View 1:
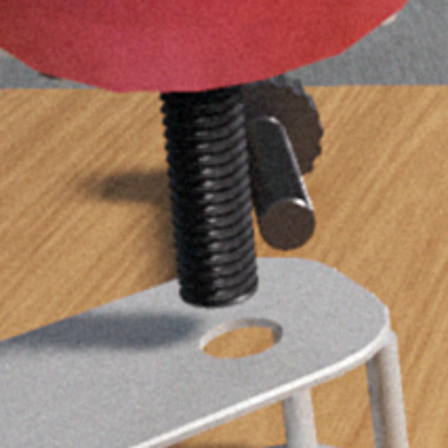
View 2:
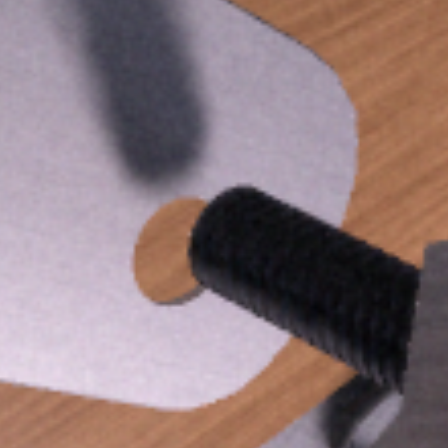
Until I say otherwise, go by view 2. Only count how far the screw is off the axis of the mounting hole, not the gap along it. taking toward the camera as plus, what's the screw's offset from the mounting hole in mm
+1.3 mm
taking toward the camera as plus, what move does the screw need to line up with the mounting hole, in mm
-1.3 mm
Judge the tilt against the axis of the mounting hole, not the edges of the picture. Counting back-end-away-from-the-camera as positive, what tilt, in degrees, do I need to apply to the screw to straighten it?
-3 degrees
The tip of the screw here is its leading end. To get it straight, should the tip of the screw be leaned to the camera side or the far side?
Lean it 3° to the far side.
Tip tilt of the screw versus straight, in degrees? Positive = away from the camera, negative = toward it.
-3°
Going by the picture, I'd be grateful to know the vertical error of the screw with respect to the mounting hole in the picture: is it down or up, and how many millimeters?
Up, 3.7 mm
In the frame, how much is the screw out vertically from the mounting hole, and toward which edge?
3.7 mm, toward the top edge
